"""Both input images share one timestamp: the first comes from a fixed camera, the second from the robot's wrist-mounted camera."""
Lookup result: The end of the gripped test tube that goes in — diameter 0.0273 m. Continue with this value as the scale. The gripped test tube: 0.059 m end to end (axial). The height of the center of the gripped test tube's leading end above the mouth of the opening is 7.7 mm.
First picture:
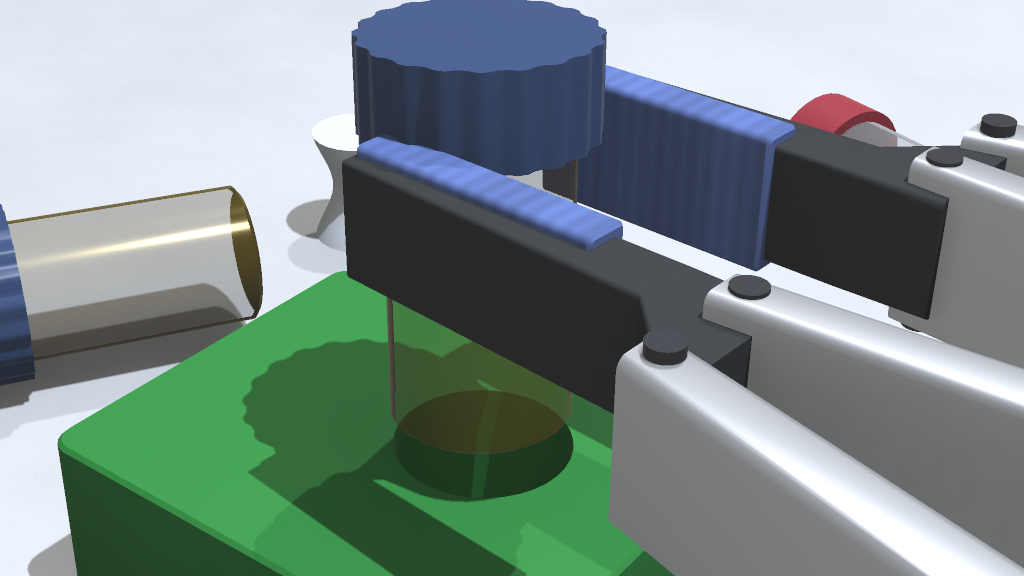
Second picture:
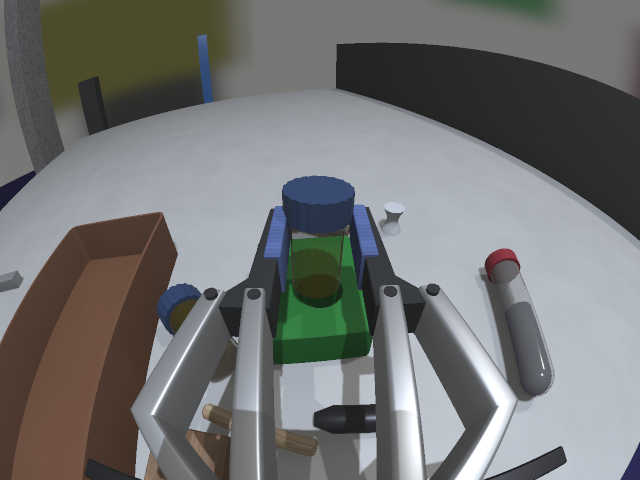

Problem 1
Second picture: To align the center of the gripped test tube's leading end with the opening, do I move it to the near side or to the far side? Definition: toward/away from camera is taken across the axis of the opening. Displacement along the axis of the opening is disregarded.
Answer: far side

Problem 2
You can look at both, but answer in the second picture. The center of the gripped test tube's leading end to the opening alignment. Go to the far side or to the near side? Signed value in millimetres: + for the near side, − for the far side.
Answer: -1.3

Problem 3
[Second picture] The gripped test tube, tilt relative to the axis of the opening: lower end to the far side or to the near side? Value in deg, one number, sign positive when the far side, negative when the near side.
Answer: -4

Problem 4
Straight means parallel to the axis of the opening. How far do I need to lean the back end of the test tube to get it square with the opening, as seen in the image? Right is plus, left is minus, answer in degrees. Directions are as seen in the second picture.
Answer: -2°

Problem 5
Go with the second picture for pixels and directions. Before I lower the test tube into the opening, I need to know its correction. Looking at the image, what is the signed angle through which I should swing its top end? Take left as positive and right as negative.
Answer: 2°
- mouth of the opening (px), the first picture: (483, 441)
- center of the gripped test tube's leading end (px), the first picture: (481, 409)
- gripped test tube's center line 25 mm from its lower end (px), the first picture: (480, 260)
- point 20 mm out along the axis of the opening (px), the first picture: (485, 332)
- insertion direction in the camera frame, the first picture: [-0.03, 0.86, 0.51]
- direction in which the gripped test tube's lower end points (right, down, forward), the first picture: [0.00, 0.89, 0.45]
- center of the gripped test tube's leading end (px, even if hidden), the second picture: (316, 282)
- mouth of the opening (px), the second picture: (319, 290)
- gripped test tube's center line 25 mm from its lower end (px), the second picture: (316, 247)
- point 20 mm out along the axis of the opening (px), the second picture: (319, 265)
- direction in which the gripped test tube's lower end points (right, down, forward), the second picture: [-0.03, 0.84, 0.55]
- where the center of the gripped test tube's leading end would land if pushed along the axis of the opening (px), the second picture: (316, 291)
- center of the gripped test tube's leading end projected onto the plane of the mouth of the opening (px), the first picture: (480, 450)
